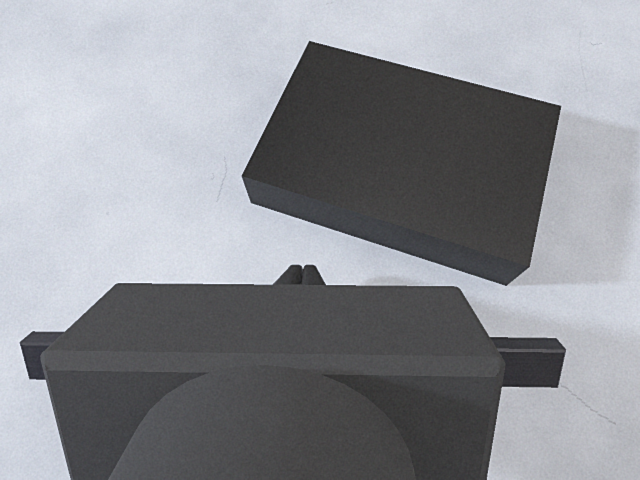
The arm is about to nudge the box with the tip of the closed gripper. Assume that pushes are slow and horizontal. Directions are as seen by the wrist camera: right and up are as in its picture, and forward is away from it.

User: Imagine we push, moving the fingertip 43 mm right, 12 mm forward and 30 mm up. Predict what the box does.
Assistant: It slides, and turns counterclockwise by about 20° (seen from above).

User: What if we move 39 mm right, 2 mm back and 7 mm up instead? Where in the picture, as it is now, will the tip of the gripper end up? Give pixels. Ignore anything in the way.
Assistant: (413, 252)

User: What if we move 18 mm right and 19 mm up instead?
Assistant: (354, 220)

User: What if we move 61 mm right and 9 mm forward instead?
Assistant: (466, 271)
